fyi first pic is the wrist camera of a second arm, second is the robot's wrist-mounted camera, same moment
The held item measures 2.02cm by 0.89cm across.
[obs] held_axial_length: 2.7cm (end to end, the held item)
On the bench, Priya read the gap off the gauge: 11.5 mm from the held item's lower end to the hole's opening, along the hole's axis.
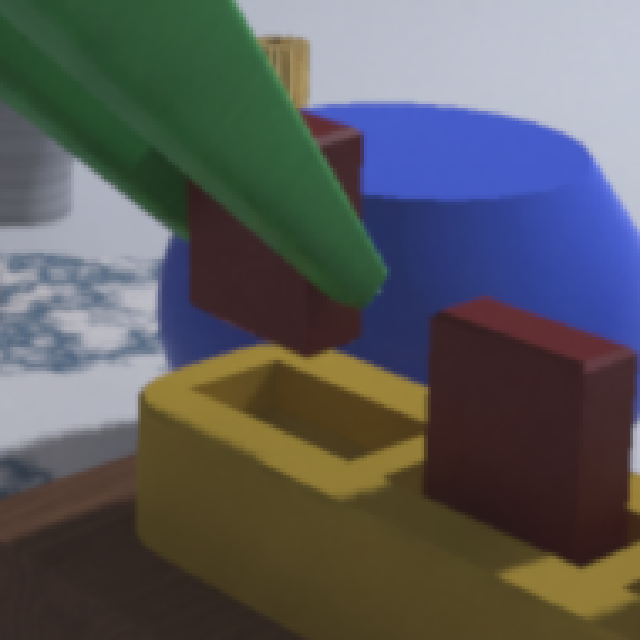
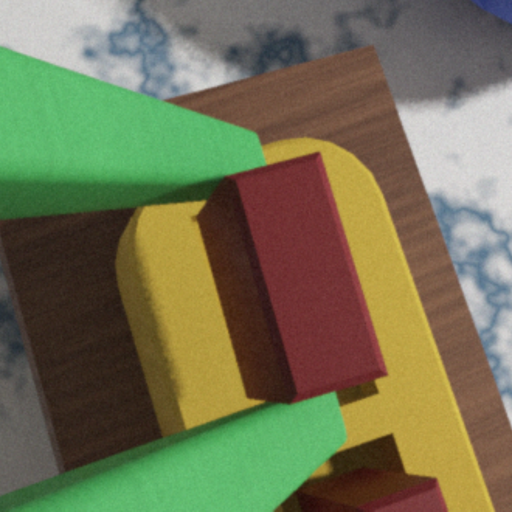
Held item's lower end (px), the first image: (273, 325)
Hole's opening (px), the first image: (311, 407)
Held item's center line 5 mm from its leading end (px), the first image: (273, 286)
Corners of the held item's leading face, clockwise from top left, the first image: (198, 309), (243, 293), (352, 342), (306, 359)
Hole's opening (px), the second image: (284, 304)
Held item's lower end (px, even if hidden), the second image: (258, 295)
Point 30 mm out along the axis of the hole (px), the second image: (357, 272)
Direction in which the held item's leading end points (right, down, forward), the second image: [-0.10, 0.22, 0.97]
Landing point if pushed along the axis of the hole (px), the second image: (238, 306)
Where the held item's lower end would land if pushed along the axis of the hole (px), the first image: (271, 415)
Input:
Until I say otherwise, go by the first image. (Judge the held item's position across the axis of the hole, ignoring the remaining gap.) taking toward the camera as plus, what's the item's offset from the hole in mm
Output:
+3 mm
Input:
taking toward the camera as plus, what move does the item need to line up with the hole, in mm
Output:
-3 mm
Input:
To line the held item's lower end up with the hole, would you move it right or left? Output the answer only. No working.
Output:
Right
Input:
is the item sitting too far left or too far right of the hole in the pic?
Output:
too far left
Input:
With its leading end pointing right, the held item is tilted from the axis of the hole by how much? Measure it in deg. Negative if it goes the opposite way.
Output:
2
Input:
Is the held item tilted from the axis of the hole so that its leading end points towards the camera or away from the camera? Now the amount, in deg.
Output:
3° away
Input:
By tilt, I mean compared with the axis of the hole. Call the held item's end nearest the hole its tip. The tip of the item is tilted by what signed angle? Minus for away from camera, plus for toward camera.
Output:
-3°
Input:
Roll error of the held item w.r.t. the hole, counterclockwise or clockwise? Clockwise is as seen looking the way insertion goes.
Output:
Clockwise
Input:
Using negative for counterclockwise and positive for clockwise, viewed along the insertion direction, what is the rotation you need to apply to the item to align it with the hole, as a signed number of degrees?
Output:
-2°
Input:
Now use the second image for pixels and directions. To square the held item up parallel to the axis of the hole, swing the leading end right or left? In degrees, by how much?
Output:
3° left
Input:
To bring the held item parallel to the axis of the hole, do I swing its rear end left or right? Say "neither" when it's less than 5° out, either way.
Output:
neither
